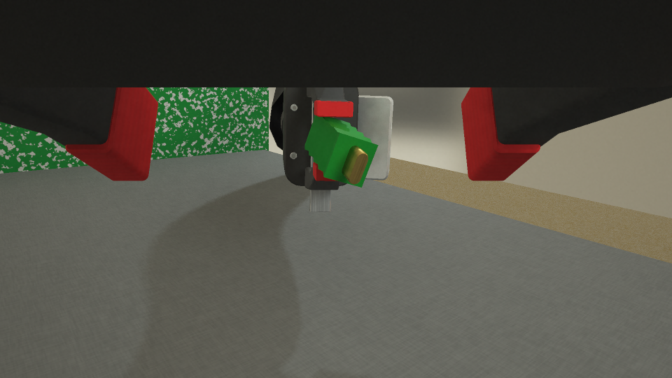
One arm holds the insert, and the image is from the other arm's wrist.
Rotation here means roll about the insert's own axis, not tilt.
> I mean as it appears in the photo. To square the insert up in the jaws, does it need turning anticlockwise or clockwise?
Anticlockwise
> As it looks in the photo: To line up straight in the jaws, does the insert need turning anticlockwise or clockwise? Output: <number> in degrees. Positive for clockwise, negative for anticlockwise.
-16.4
